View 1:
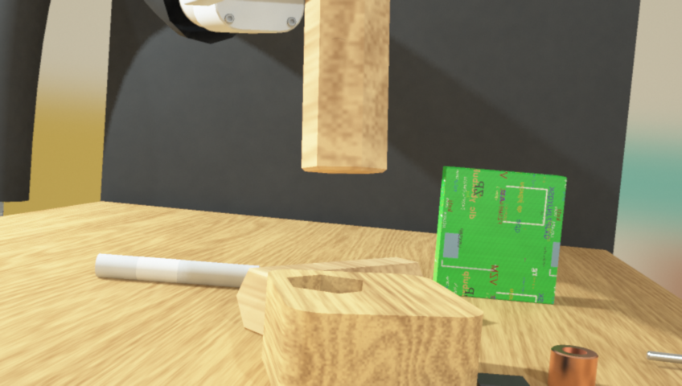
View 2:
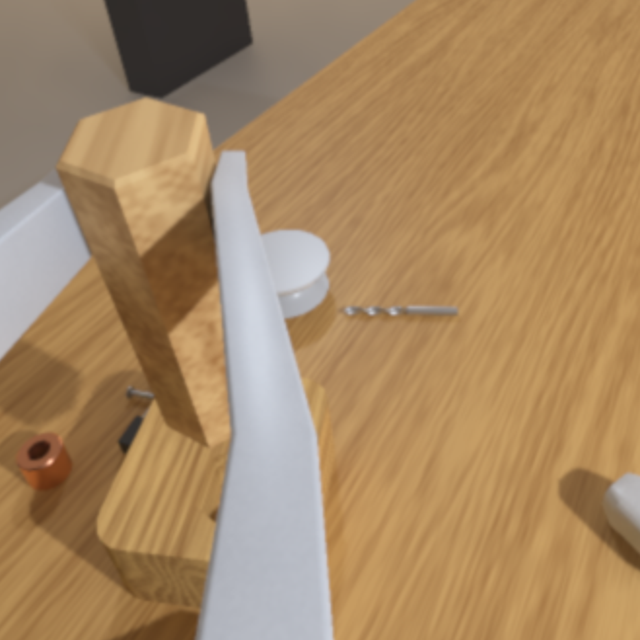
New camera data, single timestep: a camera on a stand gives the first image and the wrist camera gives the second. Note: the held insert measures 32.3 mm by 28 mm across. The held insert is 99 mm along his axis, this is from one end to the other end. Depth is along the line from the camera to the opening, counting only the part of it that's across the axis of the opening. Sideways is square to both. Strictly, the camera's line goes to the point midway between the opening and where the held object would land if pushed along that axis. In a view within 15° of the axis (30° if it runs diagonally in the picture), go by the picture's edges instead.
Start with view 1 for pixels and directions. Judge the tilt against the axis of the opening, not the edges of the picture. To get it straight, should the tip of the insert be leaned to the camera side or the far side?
Lean it 5.3° to the far side.
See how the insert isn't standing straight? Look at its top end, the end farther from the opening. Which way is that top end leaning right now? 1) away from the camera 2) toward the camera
1
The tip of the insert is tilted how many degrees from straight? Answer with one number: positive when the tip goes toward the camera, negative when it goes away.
+5.3°
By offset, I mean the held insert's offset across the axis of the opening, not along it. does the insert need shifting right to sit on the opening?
no
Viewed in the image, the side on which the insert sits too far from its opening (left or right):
Right
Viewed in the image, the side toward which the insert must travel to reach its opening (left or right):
Left
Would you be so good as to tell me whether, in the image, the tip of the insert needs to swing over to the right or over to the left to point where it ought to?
It needs to swing 3.4° over to the left.
